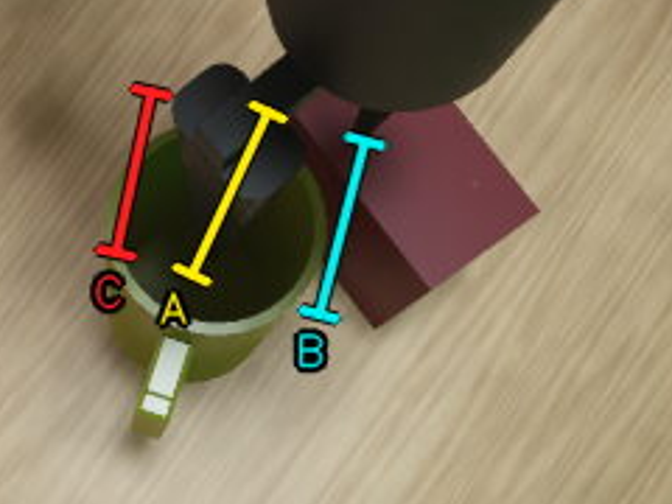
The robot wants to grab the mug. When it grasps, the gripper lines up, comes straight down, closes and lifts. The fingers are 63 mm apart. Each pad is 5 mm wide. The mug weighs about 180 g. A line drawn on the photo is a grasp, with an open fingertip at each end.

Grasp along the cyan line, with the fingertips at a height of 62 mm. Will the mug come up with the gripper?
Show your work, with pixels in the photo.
Open fingertips: (319, 314) and (365, 141)
Way in: clear.
Between the pads: nothing. They close 6 mm to the side of it.
Answer: No
